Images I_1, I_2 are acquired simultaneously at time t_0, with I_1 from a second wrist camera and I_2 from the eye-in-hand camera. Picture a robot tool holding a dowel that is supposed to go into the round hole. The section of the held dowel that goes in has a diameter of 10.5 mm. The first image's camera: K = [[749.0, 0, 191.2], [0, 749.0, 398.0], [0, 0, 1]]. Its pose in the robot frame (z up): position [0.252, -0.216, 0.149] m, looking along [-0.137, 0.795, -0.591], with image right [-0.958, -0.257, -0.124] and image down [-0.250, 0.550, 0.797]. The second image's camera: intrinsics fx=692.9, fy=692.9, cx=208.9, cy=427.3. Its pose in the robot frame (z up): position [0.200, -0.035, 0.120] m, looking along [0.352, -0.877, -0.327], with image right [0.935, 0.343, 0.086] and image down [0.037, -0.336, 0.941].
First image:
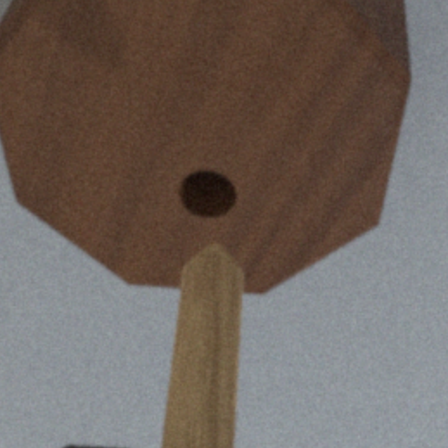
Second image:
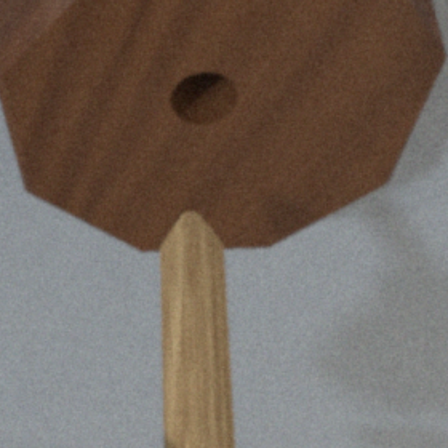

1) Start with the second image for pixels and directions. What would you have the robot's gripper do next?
Tilt the dowel's tail end 3° right, pivoting on its leading end. Move the dowel 4 mm right and 4 mm toward the camera. Then push it straight in.
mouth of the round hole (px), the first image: (207, 194)
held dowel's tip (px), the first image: (215, 251)
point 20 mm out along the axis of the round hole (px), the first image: (195, 264)
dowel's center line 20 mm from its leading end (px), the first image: (207, 336)
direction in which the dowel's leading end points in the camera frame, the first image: [0.08, -0.80, 0.59]
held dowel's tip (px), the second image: (190, 218)
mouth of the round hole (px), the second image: (204, 99)
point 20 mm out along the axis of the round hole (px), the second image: (214, 196)
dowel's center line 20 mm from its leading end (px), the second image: (194, 325)
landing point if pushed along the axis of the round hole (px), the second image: (181, 119)
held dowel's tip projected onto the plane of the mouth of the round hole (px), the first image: (226, 177)
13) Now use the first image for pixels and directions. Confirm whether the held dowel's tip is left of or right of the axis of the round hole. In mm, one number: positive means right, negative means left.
3
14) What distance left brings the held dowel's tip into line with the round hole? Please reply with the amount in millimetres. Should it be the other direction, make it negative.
3
